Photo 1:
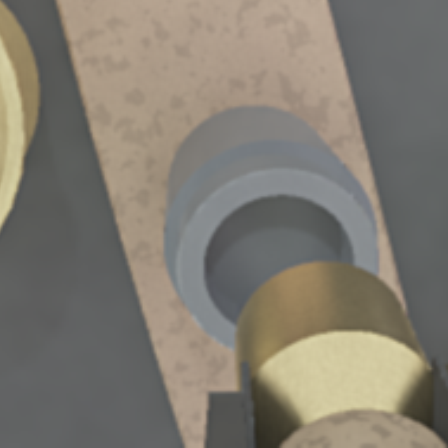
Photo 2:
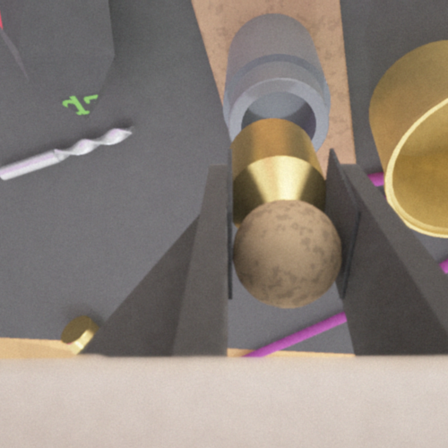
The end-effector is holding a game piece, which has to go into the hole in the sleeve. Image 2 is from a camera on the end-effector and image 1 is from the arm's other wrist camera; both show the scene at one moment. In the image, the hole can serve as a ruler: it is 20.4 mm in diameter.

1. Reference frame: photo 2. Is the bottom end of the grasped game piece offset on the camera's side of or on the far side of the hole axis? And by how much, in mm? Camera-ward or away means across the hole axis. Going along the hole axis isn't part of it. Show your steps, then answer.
Photo 2: leading end at x=270, y=159, hole at x=278, y=127
Photo 1: leading end at x=321, y=338, hole at x=279, y=267
Let g be the gap along the axis, d the offset away from photo 2's camera, and s the offset to the right in photo 2
s ≈ -2.6 mm
In photo 2 it looks 6.9 mm out along the axis: 0.47 g + 0.88 d + 0.02 s = 6.9
In photo 1 it looks 9.6 mm out along the axis: 0.3 g - 0.94 d - 0.17 s = 9.6
Solving: g = 20.7 mm, d = -3.1 mm
So: camera's side, 3.1 mm
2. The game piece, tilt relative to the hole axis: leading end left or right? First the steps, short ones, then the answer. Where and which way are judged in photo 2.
Leading end at x=270, y=159
30 mm back along its center line: x=283, y=235
If it were straight, that would be at x=277, y=247
The difference has a component of 7.4 px right
At about 5.65 px/mm, that's 7.4 / 5.65 = 1.3 mm
Its back end leans asin(1.3 / 30) = 2° that way, so its leading end points left
So: left
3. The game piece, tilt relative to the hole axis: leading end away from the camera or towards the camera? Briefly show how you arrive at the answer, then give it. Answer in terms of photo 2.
Leading end at x=270, y=159
30 mm back along its center line: x=283, y=235
If it were straight, that would be at x=277, y=247
The difference has a component of 11.0 px towards the camera
At about 4.16 px/mm, that's 11.0 / 4.16 = 2.6 mm
Its back end leans asin(2.6 / 30) = 5° that way, so its leading end points away from the camera
So: away
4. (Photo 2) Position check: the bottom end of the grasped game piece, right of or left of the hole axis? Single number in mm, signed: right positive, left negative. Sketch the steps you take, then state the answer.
Leading end at x=270, y=159, hole at x=278, y=127
Gap along the axis ≈ 20.7 mm
Pushed straight in, it lands at x=268, y=118
Its miss has a component of 9.6 px left
Scale that way ≈ 3.73 px/mm
Offset = 9.6 / 3.73 = 2.6 mm
So: -2.6
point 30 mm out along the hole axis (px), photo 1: x=305, y=345
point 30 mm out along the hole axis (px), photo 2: x=285, y=192
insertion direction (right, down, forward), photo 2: [0.02, -0.65, 0.76]
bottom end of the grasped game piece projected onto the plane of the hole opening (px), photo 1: x=301, y=286
